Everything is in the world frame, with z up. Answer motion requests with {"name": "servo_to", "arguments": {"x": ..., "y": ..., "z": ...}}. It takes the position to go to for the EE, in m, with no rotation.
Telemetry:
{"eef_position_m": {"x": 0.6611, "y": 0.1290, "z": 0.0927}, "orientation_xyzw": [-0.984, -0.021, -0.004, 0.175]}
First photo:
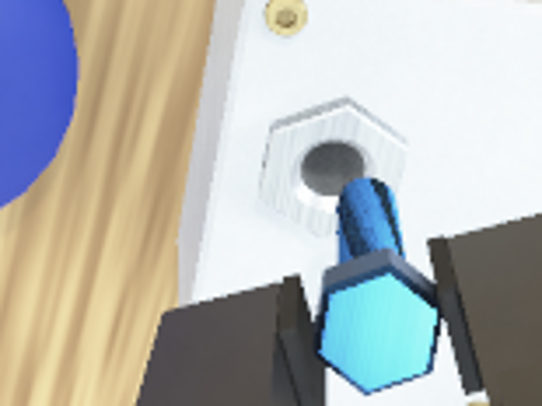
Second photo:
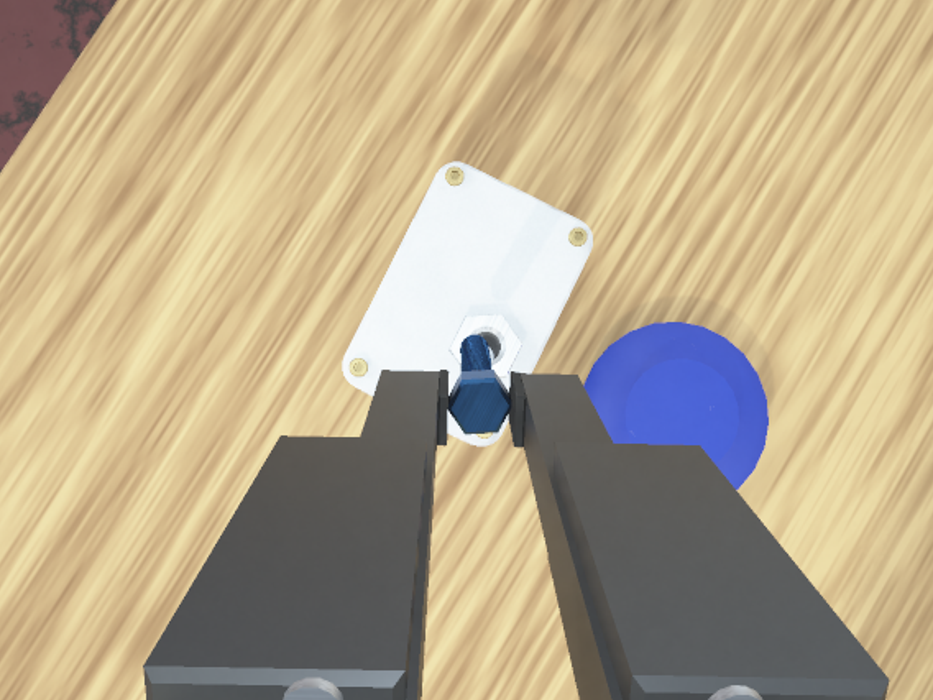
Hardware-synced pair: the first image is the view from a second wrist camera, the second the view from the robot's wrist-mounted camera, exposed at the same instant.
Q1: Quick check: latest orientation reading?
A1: [-0.984, -0.021, -0.004, 0.175]
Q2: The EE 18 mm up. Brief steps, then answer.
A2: Now at {"x": 0.6611, "y": 0.1290, "z": 0.0927}
Move by {"x": 0.0000, "y": 0.0000, "z": 0.0180}
x: 0.6611 + 0.0000 = 0.6611
y: 0.1290 + 0.0000 = 0.1290
z: 0.0927 + 0.0180 = 0.1107
Answer: {"name": "servo_to", "arguments": {"x": 0.6611, "y": 0.1290, "z": 0.1107}}
